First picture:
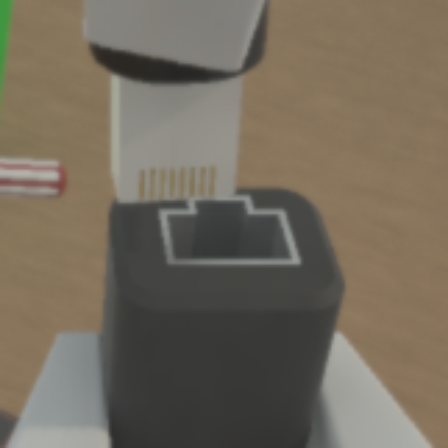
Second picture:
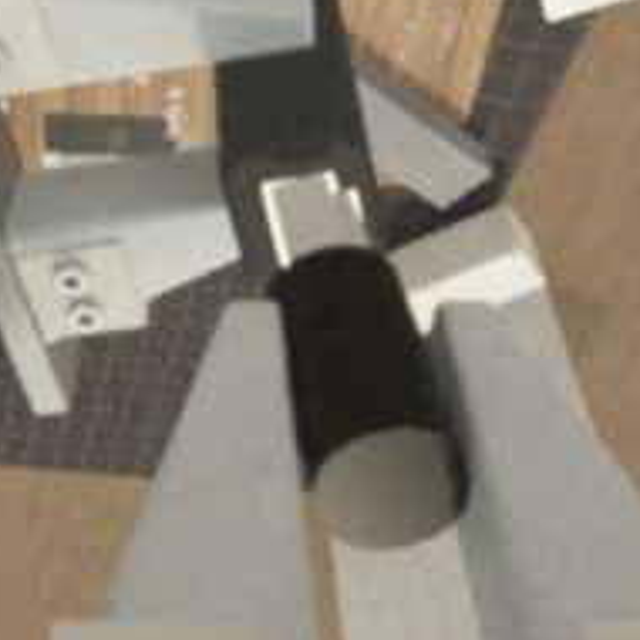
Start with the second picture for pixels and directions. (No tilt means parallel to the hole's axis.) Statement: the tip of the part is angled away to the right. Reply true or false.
false
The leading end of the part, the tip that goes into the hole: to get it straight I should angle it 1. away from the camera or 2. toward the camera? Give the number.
2
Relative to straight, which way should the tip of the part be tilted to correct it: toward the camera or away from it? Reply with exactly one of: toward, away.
toward
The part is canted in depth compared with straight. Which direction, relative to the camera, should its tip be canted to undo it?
Toward the camera
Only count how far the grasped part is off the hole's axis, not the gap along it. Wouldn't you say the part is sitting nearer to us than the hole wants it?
Yes
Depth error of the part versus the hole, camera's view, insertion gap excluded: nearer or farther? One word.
nearer
